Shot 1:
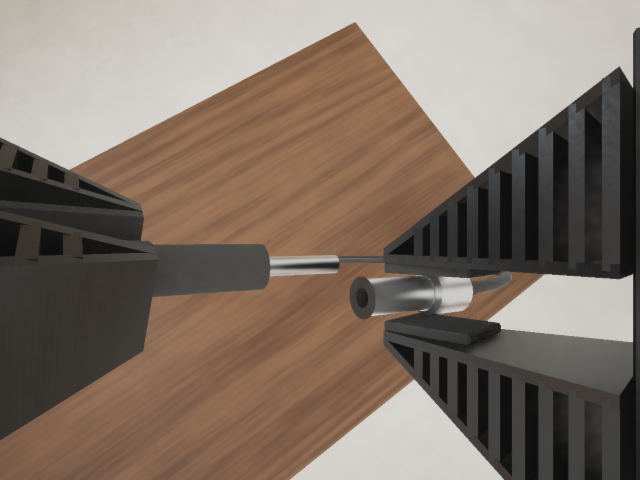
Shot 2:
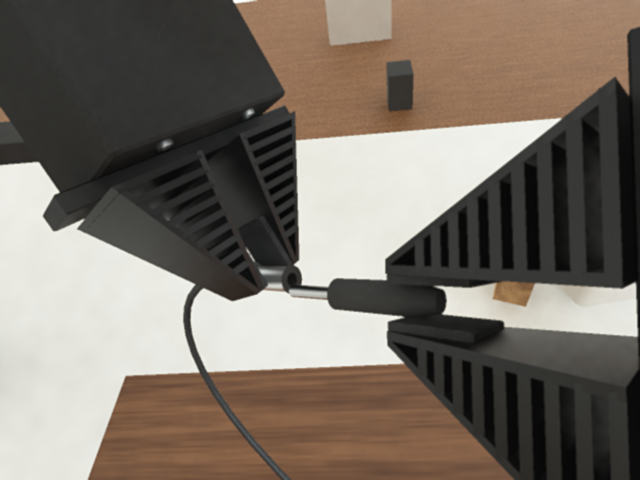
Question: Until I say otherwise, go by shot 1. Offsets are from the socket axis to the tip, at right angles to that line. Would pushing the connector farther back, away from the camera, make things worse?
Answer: No
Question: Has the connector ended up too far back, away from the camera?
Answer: No
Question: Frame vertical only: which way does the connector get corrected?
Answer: Toward the bottom
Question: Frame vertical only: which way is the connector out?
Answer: Toward the top
